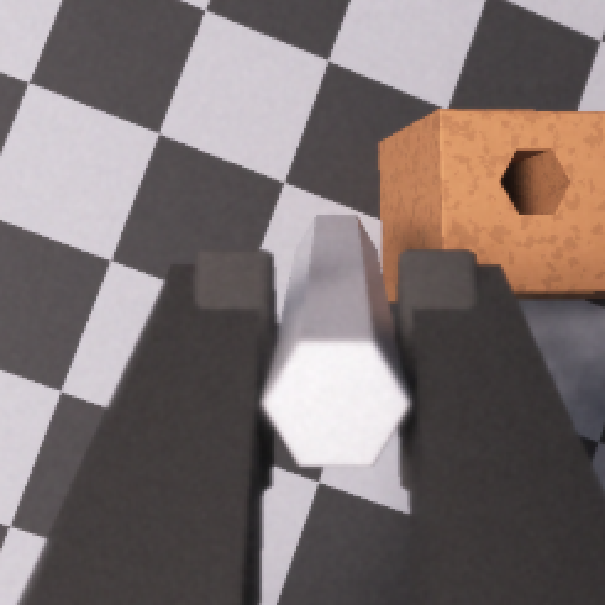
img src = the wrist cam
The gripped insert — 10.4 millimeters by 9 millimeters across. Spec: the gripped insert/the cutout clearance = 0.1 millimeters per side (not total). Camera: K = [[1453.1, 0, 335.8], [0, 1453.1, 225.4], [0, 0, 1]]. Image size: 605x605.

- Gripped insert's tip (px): [336, 249]
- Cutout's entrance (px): [535, 181]
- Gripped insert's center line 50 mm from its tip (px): [336, 318]
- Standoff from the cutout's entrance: 11.7 mm
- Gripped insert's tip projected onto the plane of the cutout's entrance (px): [316, 255]
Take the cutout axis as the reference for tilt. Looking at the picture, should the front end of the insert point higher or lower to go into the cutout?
lower
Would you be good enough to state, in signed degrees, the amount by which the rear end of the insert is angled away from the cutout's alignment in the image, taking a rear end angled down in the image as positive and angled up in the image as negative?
+7.0°
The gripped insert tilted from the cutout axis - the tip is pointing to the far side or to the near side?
Far side
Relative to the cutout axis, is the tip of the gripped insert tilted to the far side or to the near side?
Far side
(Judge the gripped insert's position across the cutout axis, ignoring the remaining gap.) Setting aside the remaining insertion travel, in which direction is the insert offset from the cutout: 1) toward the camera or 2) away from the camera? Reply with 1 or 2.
1
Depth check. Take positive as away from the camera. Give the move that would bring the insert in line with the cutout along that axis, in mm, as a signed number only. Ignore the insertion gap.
+33.4
